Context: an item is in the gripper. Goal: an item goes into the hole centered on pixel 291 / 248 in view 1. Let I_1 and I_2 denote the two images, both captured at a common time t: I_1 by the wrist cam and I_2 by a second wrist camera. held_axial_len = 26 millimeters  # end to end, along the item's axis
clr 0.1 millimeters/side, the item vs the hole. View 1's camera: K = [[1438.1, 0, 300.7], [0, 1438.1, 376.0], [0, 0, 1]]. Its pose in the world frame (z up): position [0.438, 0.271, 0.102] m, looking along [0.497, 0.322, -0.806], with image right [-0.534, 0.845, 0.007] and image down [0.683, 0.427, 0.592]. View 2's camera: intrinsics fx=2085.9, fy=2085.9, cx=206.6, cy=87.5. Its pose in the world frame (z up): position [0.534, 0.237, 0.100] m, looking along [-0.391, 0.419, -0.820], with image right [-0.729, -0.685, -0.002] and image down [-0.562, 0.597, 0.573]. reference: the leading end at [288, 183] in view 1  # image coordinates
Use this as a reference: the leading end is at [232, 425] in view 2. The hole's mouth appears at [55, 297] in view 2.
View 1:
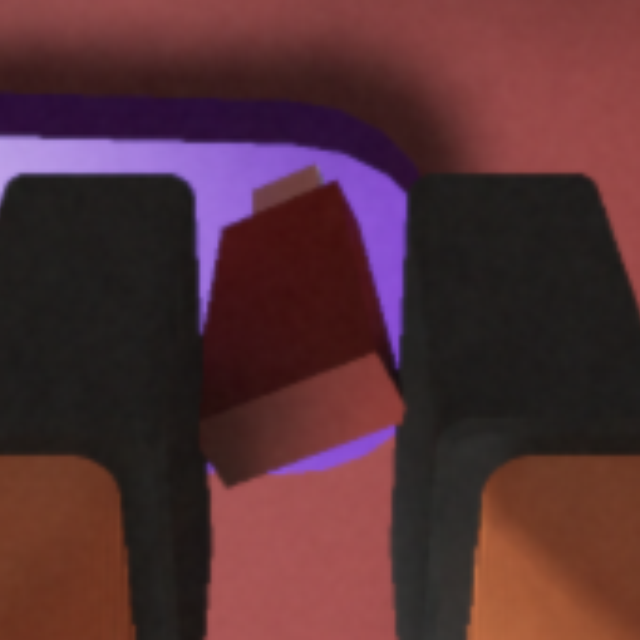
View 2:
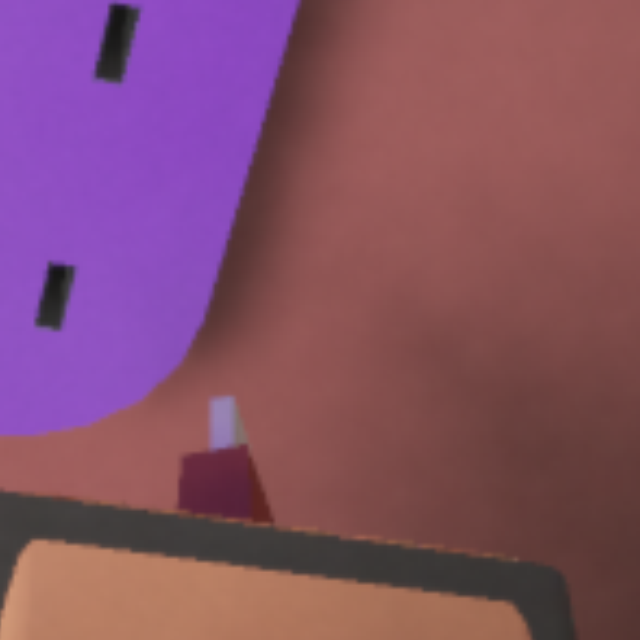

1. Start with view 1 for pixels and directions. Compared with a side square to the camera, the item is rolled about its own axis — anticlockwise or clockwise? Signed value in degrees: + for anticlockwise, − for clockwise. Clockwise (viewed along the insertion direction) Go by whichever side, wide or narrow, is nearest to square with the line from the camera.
23
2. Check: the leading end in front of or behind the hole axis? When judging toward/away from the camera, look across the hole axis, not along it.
In front
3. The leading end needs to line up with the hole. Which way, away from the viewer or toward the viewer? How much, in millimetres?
10.4 mm away
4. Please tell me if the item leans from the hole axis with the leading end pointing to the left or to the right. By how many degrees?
1° left
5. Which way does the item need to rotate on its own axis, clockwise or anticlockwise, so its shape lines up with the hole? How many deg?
27° clockwise
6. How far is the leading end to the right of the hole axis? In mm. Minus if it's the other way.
-0.2
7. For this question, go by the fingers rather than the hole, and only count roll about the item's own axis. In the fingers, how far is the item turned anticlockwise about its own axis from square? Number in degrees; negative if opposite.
25
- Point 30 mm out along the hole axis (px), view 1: [291, 510]
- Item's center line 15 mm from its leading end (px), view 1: [293, 305]
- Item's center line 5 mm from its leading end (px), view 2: [232, 493]
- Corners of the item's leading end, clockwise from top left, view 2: [211, 397], [233, 394], [252, 452], [231, 456]
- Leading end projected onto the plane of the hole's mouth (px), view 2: [231, 320]
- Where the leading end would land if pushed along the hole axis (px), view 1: [288, 124]
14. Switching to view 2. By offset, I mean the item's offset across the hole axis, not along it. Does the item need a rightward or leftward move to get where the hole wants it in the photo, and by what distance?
Leftward, 10.3 mm
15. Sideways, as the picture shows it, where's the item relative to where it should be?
Too far right
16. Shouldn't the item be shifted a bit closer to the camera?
Yes
